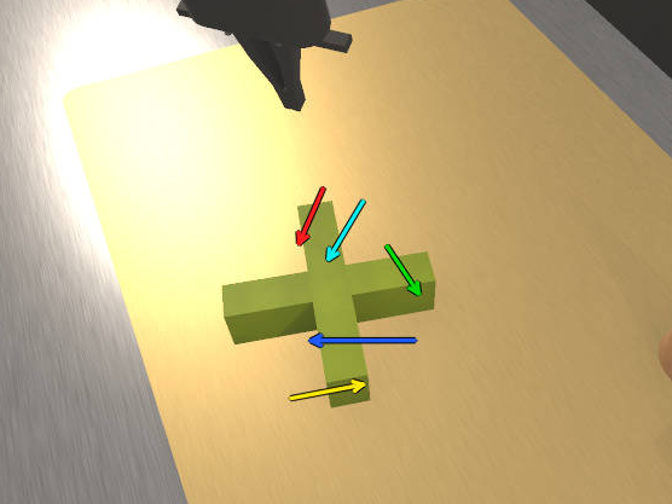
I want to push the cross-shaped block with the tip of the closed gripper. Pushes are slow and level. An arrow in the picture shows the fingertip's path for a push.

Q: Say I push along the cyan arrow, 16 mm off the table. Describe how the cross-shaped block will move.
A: It slides, and turns counterclockwise by about 15° (seen from above).
